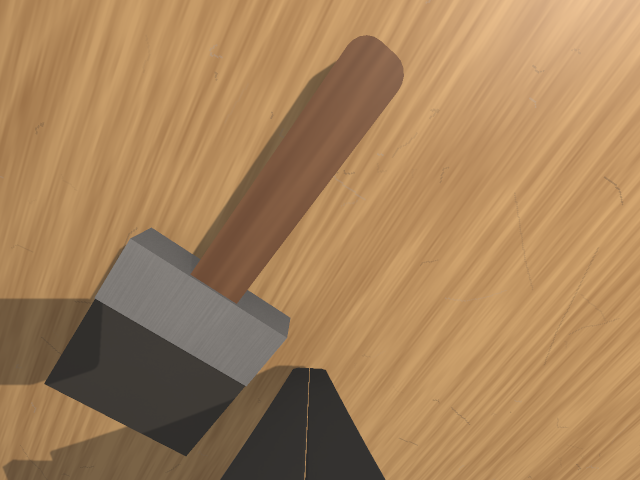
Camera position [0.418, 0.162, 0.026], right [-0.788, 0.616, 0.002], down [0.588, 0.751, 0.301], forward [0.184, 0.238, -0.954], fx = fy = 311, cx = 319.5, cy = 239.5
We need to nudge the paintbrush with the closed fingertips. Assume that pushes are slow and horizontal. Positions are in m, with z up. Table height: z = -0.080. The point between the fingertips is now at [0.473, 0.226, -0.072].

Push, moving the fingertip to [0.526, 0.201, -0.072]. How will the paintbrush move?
It slides, and turns clockwise by about 15° (seen from above).

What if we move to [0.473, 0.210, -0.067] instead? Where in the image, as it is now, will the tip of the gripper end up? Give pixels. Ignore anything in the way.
[281, 353]
